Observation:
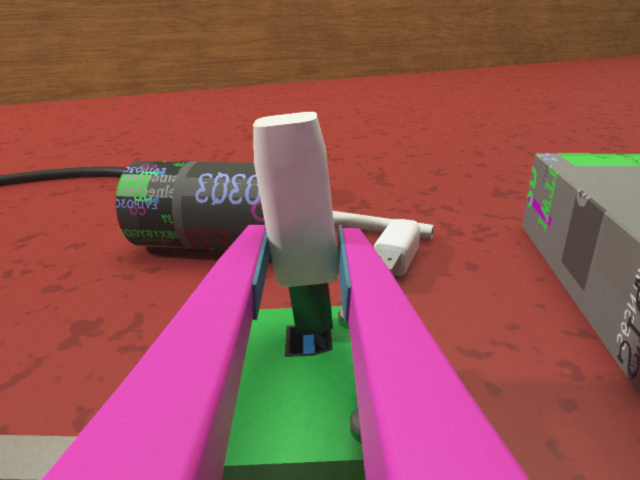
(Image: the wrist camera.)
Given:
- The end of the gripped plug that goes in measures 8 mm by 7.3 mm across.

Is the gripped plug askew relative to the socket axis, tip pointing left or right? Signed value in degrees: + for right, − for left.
5
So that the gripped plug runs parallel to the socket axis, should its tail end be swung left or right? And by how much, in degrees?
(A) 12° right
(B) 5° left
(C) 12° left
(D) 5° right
D
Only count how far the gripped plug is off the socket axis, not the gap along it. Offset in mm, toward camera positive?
-3.1 mm
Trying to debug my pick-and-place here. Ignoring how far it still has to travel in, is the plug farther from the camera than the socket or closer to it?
Farther
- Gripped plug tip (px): (315, 322)
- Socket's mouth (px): (308, 339)
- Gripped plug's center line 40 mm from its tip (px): (286, 126)
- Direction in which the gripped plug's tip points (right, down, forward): [0.11, 0.89, 0.43]
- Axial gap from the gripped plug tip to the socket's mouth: 1.8 mm
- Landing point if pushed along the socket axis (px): (315, 330)
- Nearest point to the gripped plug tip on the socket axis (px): (308, 332)
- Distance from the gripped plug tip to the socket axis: 3.4 mm
